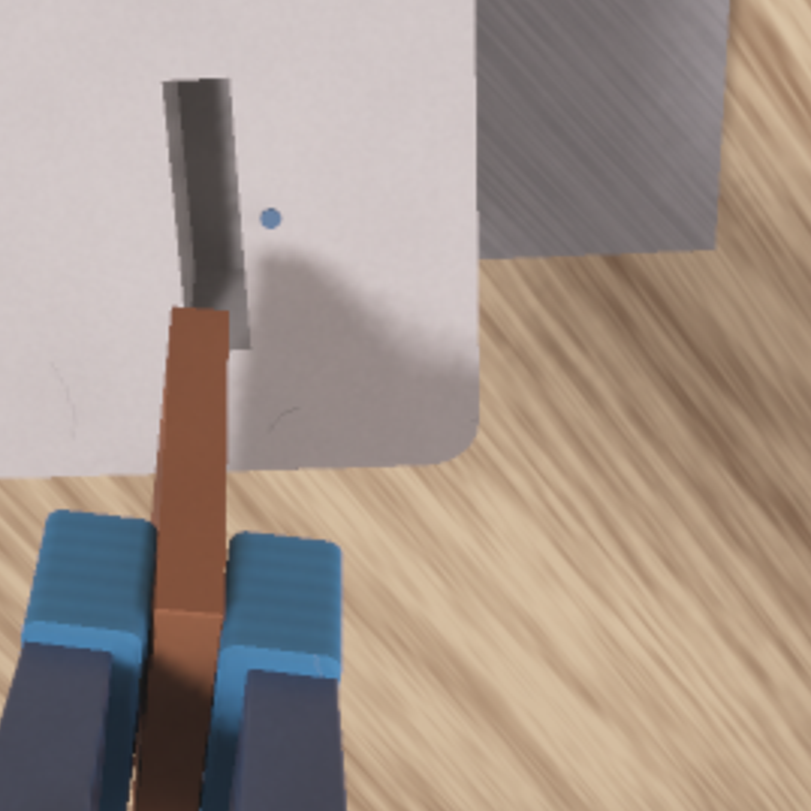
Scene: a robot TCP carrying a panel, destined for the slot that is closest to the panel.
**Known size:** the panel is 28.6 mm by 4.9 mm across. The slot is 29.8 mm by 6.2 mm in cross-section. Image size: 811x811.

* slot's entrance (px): [208, 220]
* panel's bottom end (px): [186, 437]
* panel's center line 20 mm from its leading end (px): [180, 591]
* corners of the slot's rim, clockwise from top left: [161, 81], [229, 77], [251, 349], [187, 352]
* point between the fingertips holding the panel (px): [182, 634]
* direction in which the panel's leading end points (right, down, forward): [0.06, -0.54, 0.84]
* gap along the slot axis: 18.5 mm
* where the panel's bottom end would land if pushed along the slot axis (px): [195, 322]

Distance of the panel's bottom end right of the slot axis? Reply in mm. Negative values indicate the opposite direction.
-0.4

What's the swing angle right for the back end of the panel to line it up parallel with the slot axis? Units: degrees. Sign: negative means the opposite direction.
-1

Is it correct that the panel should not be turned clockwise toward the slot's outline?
Yes

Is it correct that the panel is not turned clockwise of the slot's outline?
No

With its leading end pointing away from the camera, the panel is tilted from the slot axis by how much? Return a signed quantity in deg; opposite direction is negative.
-2

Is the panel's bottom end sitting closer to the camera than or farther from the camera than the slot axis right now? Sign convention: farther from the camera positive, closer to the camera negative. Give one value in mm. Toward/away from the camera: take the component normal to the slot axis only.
11.7
